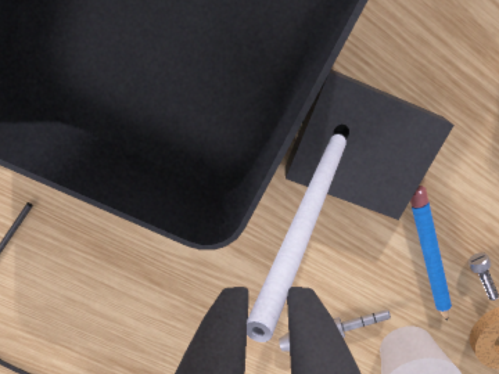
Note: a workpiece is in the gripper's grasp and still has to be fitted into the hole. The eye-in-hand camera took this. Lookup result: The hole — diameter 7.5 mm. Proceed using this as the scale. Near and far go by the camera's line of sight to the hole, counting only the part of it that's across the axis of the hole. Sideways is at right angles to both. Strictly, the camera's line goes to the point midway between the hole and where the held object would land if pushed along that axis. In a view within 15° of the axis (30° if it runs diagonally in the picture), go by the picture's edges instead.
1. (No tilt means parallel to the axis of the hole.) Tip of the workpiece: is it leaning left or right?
Right.
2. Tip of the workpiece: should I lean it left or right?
Left.
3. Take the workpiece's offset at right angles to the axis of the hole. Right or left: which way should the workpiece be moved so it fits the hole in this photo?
right
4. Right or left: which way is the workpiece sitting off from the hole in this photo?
left
